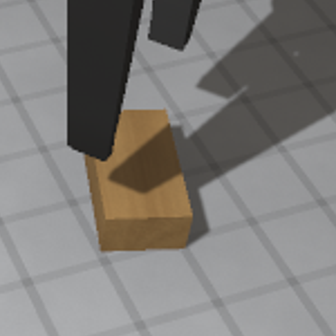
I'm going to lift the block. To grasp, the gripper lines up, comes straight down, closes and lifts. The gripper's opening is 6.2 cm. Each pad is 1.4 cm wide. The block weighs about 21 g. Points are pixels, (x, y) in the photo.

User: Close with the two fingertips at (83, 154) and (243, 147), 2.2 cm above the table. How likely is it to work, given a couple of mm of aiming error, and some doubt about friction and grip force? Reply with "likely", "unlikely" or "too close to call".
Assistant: unlikely
